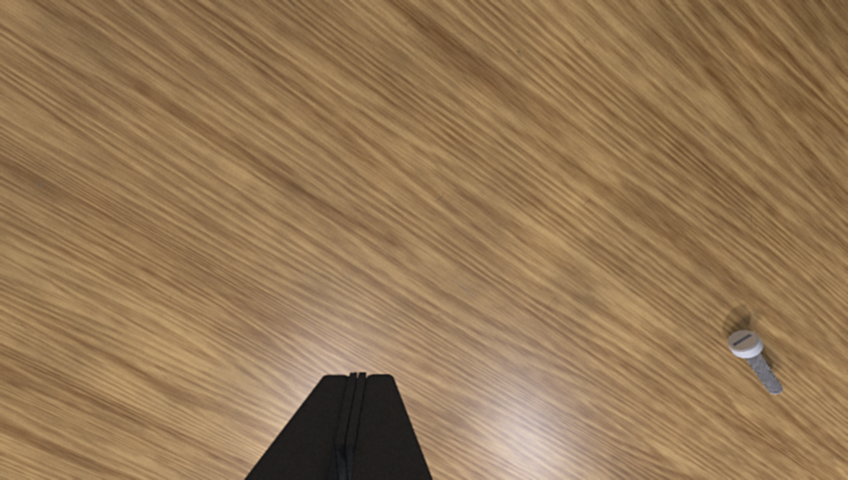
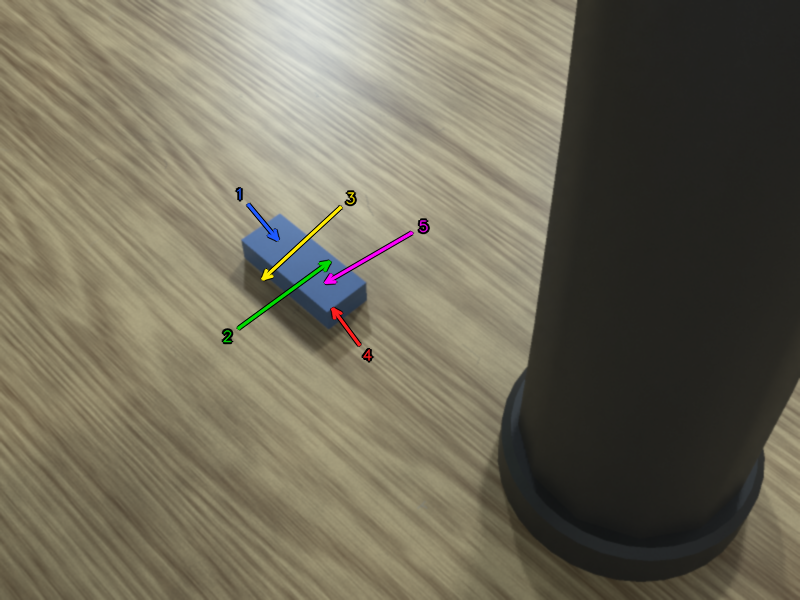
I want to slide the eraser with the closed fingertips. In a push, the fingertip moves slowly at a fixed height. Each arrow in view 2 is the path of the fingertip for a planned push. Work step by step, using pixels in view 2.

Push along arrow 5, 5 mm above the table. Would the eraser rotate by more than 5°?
Center of mass: (303, 269)
Path: (411, 233) to (326, 282)
Looking along the push, its line passes 11 mm left of the center of mass.
Pushing on the left turns it clockwise.
Answer: Yes.
